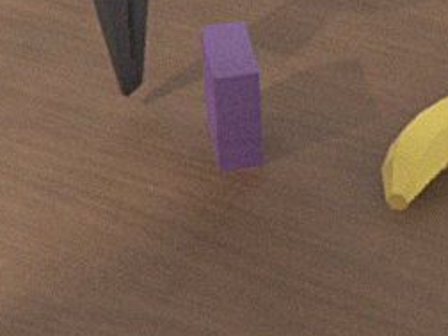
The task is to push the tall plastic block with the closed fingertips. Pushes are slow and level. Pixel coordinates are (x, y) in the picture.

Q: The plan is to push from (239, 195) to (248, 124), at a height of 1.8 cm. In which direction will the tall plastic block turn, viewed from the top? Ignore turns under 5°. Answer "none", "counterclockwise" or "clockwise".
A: counterclockwise
